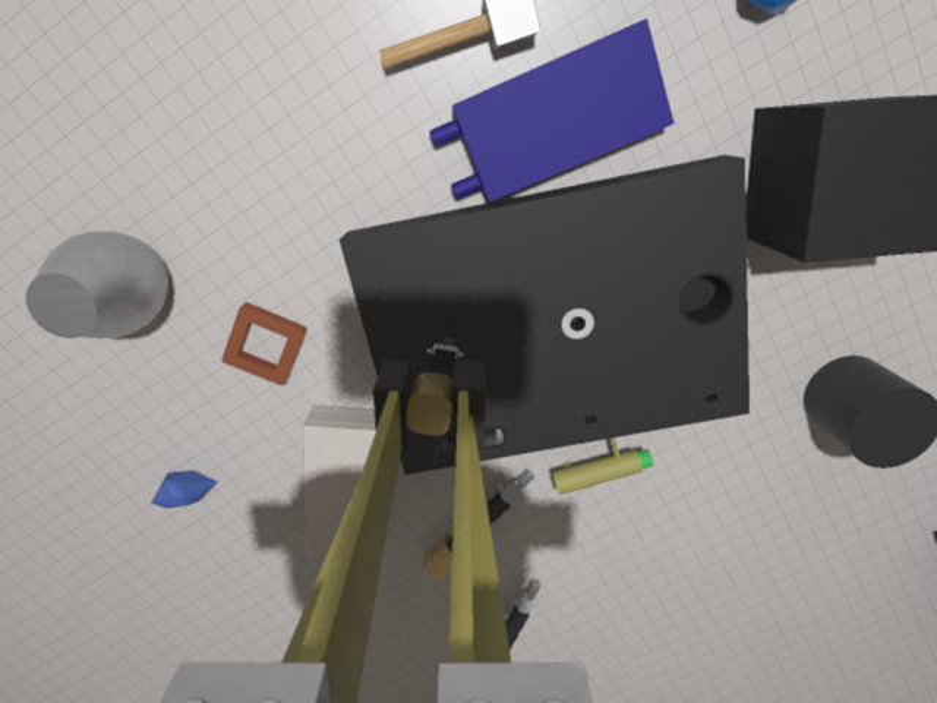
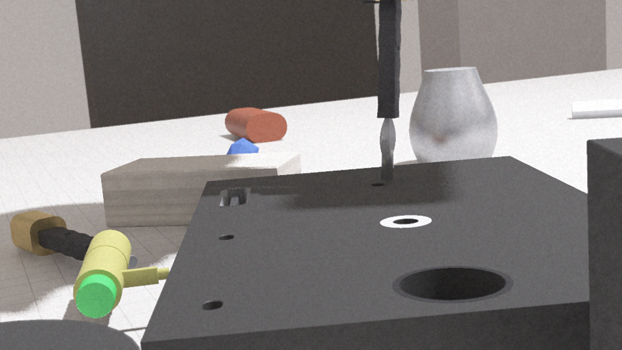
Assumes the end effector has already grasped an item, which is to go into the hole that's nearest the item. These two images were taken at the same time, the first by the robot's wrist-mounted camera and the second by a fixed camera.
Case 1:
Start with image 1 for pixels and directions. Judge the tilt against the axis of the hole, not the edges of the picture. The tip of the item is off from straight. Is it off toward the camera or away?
away

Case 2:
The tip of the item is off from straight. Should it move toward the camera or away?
toward

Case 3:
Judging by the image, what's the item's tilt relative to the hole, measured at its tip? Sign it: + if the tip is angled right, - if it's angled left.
4°

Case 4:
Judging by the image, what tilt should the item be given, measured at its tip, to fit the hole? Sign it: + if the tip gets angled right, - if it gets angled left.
-4°

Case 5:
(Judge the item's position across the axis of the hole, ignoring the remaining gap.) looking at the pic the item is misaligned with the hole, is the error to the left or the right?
to the left

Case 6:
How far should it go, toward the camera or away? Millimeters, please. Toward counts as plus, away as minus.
-3 mm
